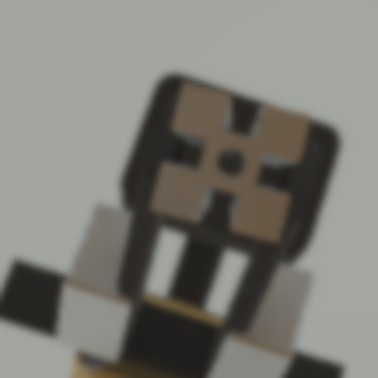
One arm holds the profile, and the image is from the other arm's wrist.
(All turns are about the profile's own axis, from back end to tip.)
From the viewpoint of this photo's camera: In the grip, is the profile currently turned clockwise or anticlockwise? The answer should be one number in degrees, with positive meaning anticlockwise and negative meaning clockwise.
4.0
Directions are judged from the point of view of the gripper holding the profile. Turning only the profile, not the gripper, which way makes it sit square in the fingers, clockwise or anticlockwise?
Anticlockwise
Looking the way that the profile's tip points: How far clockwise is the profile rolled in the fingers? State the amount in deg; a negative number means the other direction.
4.0
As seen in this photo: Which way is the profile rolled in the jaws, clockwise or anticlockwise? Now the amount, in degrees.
Anticlockwise, 4.0 deg
